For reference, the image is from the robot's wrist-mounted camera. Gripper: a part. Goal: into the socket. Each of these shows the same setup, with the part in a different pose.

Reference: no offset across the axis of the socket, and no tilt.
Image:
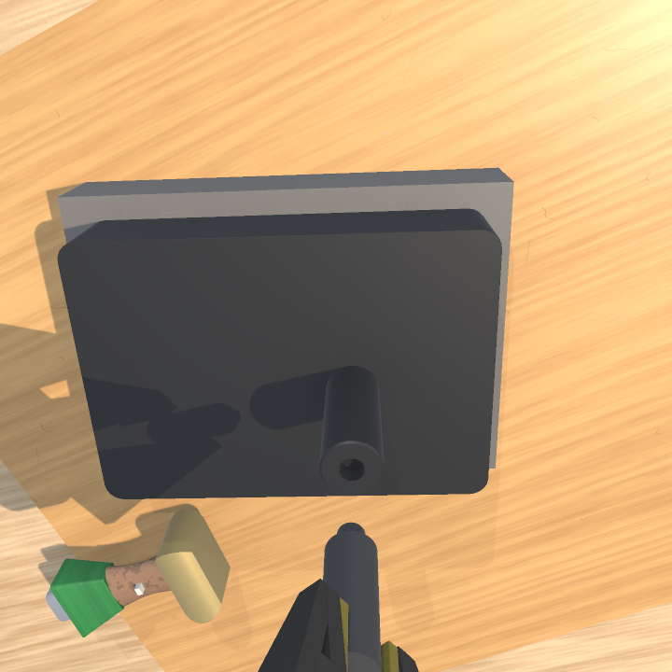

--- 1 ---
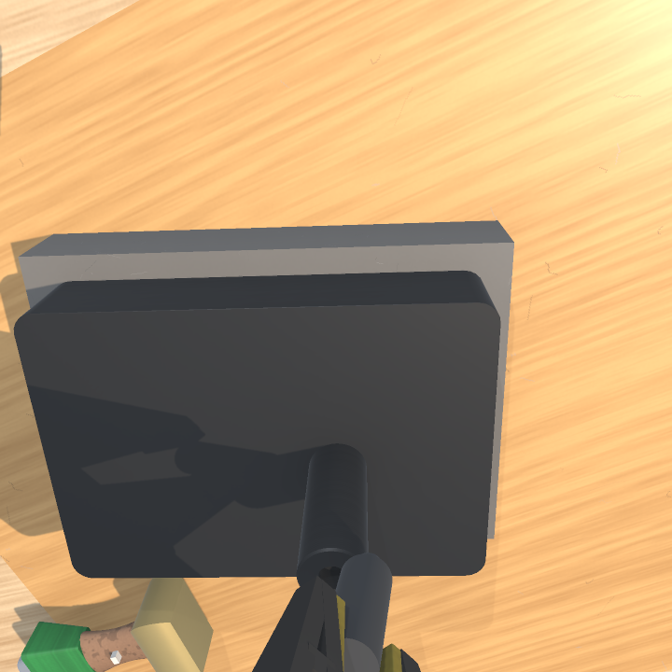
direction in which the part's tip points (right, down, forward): [0.15, -0.15, 0.98]
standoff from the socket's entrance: 0.8 mm

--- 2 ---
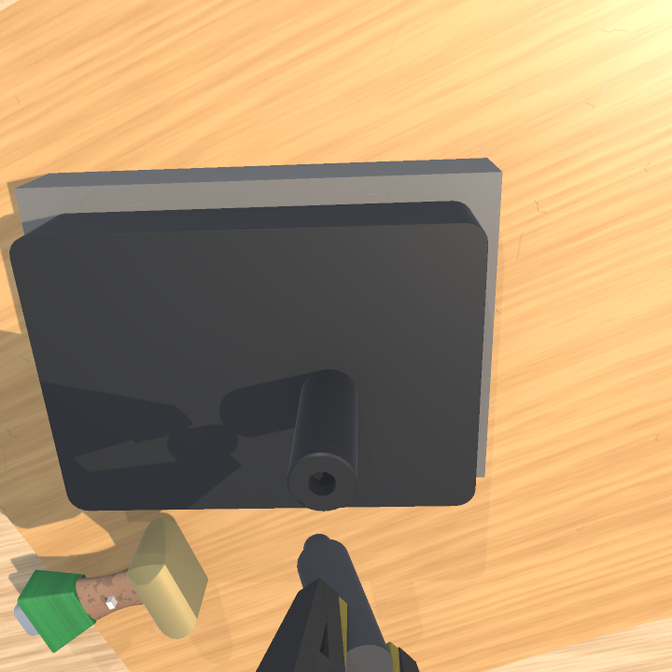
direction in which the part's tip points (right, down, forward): [-0.24, -0.30, 0.92]
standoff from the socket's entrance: 9.6 mm

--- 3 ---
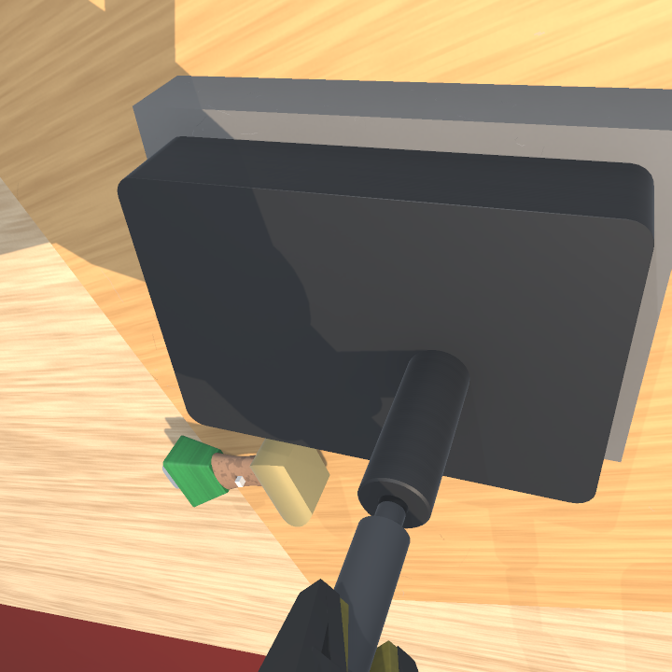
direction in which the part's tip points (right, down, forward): [0.33, -0.61, 0.72]
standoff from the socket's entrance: 1.1 mm

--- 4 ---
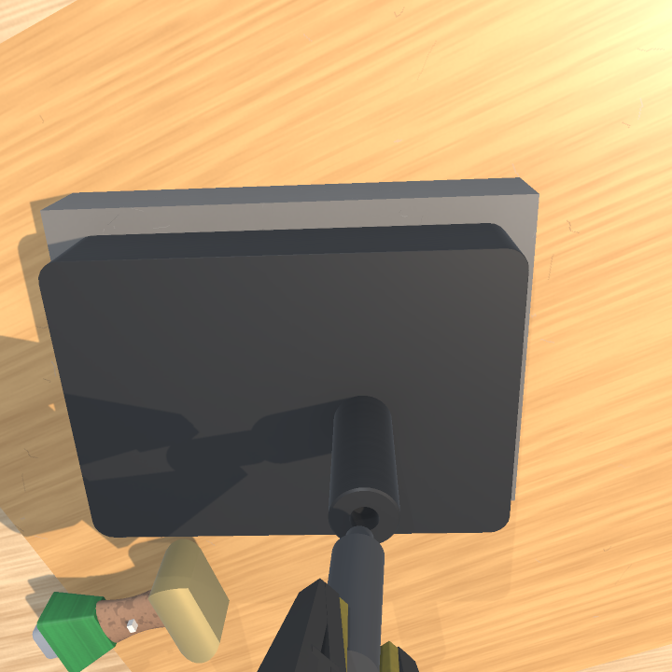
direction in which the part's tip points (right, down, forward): [0.09, -0.37, 0.92]
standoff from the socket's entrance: 3.5 mm

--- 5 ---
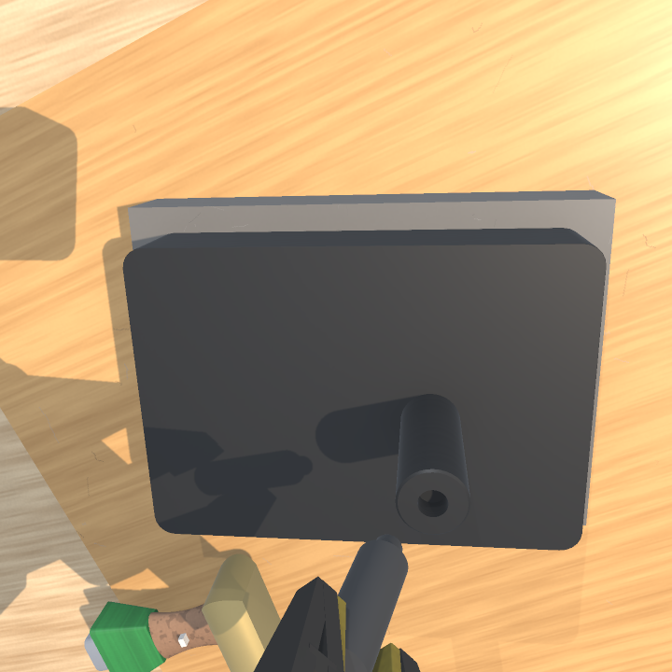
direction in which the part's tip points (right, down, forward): [0.31, -0.31, 0.90]
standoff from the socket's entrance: 2.8 mm

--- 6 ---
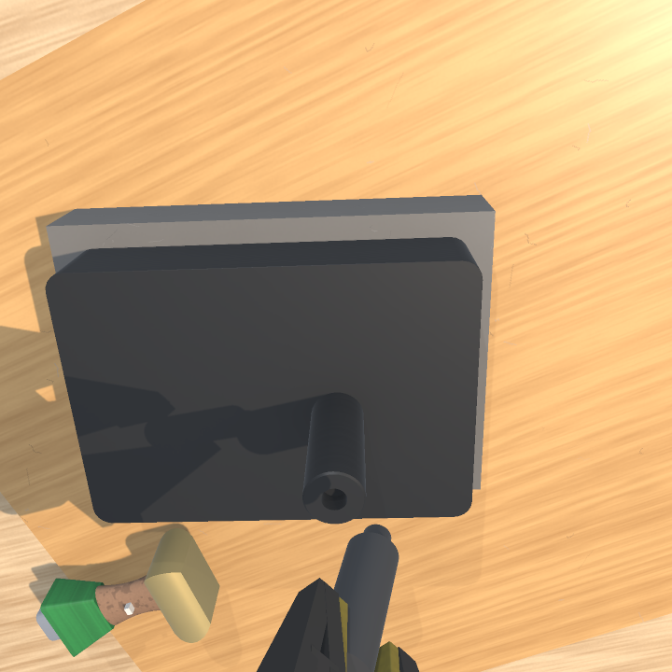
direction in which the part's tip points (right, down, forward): [0.23, -0.39, 0.89]
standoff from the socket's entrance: 18.5 mm

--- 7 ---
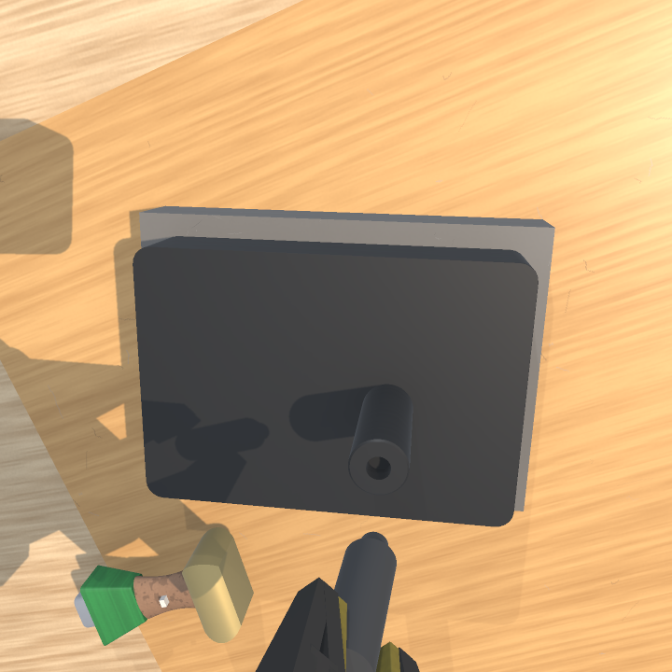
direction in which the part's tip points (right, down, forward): [0.20, -0.33, 0.92]
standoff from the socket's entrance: 25.2 mm
